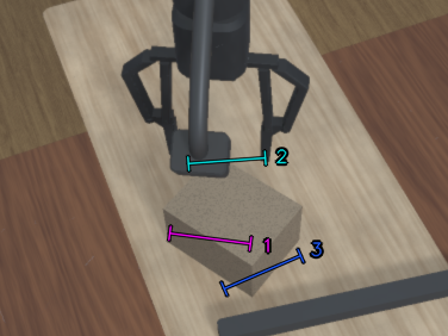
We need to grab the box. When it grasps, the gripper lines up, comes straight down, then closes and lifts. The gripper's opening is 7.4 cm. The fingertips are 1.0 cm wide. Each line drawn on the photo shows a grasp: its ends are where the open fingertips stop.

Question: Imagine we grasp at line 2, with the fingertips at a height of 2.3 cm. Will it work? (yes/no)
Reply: no
